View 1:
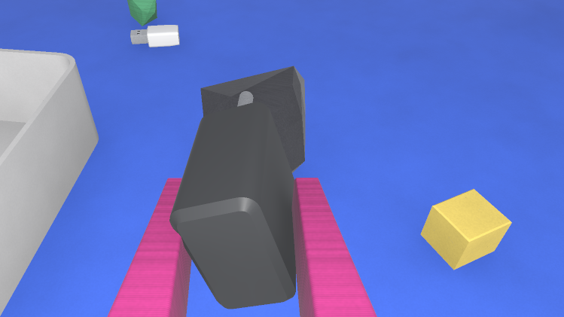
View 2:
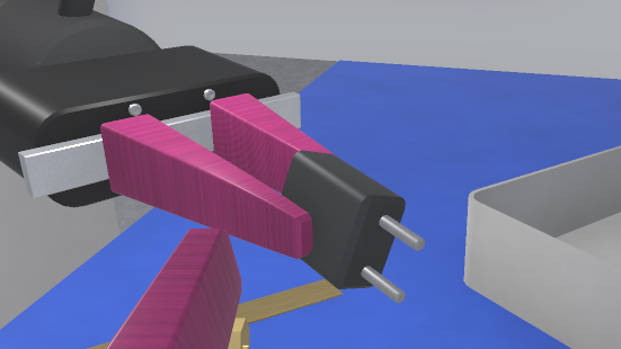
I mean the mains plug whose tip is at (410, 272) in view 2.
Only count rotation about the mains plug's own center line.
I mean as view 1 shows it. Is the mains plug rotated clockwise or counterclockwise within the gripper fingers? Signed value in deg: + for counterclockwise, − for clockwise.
+19

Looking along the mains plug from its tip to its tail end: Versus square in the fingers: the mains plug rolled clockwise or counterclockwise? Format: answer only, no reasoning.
Clockwise

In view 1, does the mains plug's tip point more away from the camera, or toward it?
Away

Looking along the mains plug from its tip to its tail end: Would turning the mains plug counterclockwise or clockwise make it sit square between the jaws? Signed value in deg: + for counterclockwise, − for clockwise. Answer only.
+19
